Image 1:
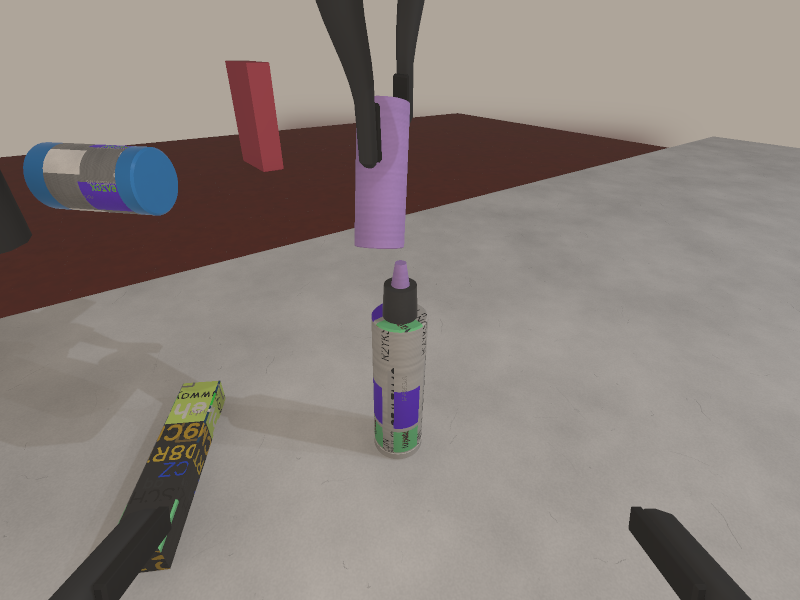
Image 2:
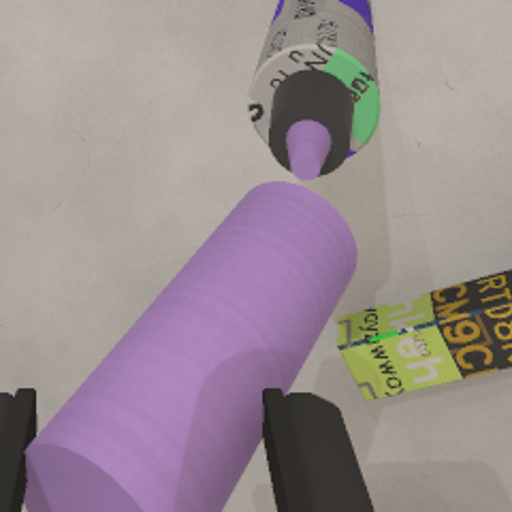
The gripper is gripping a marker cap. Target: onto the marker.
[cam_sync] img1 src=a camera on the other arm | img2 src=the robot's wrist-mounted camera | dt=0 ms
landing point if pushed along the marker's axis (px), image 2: (297, 220)
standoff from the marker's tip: 4 mm
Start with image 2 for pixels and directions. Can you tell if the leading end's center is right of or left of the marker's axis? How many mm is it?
0 mm
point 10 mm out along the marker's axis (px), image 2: (300, 207)
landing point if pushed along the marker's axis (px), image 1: (379, 257)
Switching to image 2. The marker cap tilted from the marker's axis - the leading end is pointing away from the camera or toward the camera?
toward
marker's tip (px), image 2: (305, 167)
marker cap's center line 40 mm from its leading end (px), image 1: (383, 114)
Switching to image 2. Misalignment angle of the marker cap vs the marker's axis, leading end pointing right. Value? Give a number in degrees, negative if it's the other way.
18
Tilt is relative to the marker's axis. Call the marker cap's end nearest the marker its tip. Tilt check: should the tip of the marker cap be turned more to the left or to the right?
left
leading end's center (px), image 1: (379, 246)
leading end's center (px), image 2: (295, 237)
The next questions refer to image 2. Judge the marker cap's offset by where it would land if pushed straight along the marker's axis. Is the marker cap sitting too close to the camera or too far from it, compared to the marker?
Too far
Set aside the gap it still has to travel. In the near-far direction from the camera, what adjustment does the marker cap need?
Move it nearer the camera.
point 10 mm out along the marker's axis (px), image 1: (401, 233)
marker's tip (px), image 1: (400, 262)
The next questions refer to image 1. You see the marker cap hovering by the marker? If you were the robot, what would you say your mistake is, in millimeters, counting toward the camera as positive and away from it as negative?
-3 mm
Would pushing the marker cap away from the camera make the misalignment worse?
Yes
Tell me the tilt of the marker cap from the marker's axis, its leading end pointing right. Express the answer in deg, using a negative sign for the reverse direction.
-2
